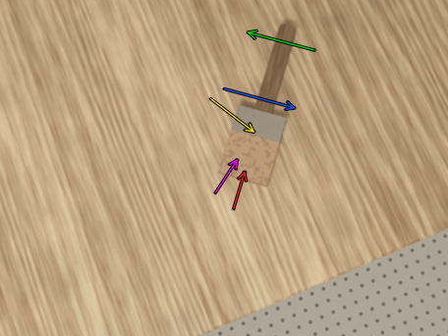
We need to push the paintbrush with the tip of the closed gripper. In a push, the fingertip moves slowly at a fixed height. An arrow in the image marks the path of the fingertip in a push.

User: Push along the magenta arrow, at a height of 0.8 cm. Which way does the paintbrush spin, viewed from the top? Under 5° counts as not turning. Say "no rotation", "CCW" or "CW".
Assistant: no rotation
